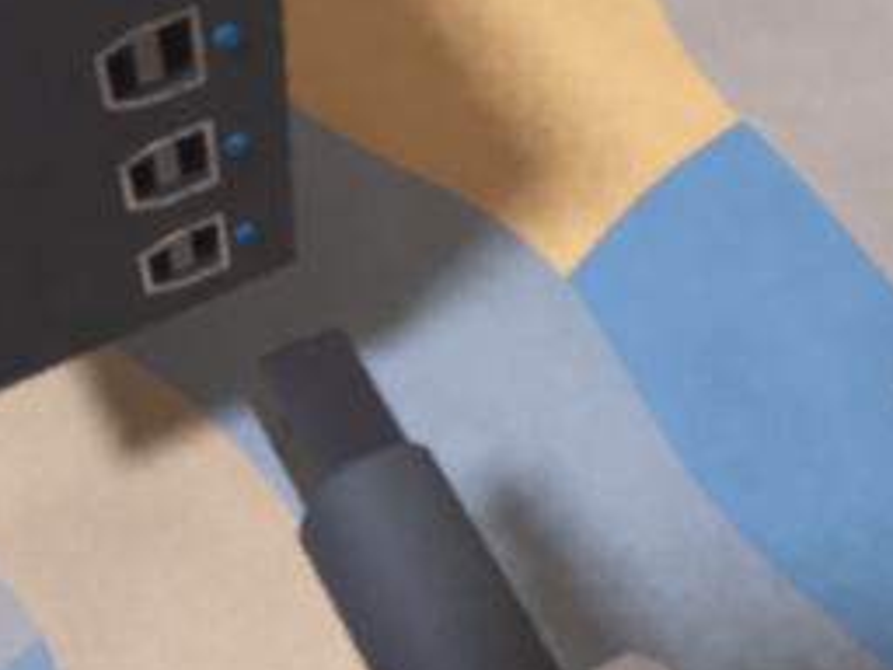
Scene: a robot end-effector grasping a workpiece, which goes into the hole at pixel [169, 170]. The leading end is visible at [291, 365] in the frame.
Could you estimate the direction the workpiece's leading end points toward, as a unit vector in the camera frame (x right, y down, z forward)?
[-0.46, -0.76, 0.47]
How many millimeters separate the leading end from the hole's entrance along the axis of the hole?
26.0 mm
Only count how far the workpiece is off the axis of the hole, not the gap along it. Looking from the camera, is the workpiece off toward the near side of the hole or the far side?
Near side
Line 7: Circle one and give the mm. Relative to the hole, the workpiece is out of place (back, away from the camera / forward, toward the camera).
Forward, toward the camera, 6.0 mm
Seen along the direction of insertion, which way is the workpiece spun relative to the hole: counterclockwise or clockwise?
It's spun clockwise.
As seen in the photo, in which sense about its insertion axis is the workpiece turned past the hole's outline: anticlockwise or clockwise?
clockwise
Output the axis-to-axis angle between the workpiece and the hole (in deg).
0°
